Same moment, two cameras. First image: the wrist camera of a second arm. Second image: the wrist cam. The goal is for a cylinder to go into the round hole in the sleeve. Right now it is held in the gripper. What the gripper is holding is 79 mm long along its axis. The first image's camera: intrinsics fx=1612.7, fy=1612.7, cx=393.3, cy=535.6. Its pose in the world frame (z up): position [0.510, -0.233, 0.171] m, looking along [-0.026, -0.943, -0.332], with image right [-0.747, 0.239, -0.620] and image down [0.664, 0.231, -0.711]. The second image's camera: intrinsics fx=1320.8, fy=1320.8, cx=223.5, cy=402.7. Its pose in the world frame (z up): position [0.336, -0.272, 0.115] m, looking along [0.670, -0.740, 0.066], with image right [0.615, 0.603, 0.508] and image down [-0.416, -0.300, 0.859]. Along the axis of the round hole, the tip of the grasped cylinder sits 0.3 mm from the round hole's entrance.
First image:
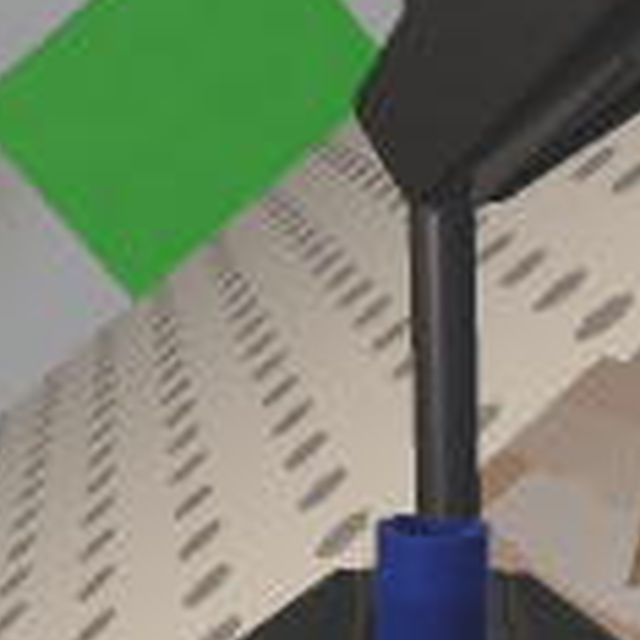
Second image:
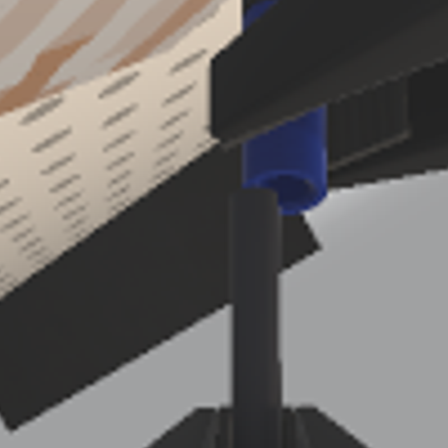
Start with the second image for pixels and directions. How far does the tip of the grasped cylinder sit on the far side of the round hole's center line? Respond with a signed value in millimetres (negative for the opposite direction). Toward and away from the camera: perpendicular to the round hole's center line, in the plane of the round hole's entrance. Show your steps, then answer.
The second image: leading end at [254, 198], round hole at [284, 193]
The first image: leading end at [448, 514], round hole at [432, 525]
Let g be the gap along the axis, d the offset away from the second image's camera, and s the offset to the right in the second image
s ≈ -4.8 mm
In the second image it looks 0.8 mm out along the axis: 0.85 g + 0.52 d + 0.01 s = 0.8
In the first image it looks 2.0 mm across the axis (right is positive): -0.81 d - 0.58 s = 2.0
Solving: g = 0.4 mm, d = 1.0 mm
Answer: 1.0
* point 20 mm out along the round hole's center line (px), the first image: [433, 359]
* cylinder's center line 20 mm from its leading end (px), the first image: [444, 352]
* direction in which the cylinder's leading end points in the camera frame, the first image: [0.03, 0.98, 0.21]
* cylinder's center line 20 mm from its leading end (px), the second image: [255, 310]
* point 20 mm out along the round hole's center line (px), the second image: [285, 303]
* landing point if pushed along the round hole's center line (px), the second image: [254, 196]
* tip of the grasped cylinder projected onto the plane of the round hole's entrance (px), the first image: [448, 517]
